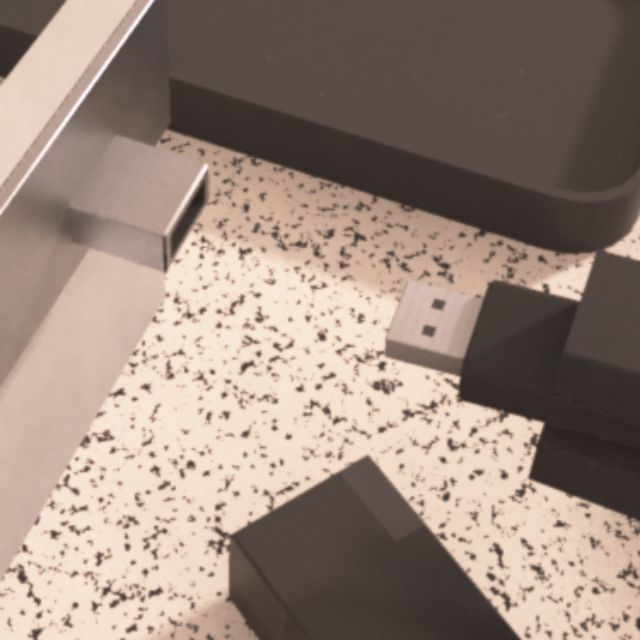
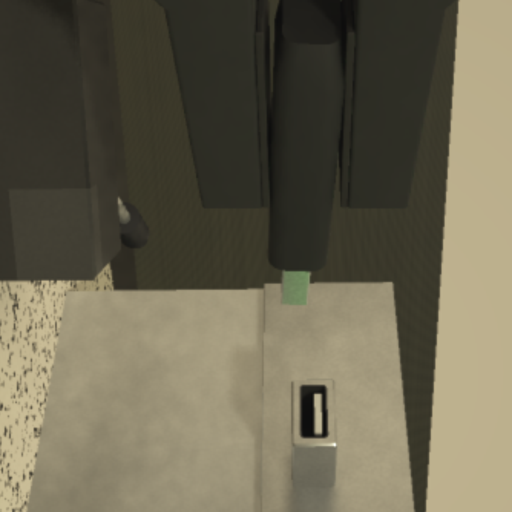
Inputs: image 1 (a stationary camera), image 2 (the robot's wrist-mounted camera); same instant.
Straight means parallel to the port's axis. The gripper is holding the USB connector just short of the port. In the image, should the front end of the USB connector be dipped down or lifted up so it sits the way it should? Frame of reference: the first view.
up

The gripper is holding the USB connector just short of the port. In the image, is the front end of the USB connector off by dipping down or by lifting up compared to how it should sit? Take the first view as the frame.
down

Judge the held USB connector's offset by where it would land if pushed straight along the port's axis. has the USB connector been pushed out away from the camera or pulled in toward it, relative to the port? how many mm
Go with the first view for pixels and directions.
pushed out away from the camera, 0.7 mm

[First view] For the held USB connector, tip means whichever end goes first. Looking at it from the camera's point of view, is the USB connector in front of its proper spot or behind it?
behind

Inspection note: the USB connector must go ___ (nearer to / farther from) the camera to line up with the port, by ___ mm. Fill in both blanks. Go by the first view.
Nearer to, 0.7 mm

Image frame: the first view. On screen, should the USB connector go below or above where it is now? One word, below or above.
above

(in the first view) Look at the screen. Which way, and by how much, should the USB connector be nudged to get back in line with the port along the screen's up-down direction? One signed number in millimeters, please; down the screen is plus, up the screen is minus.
-4.7 mm
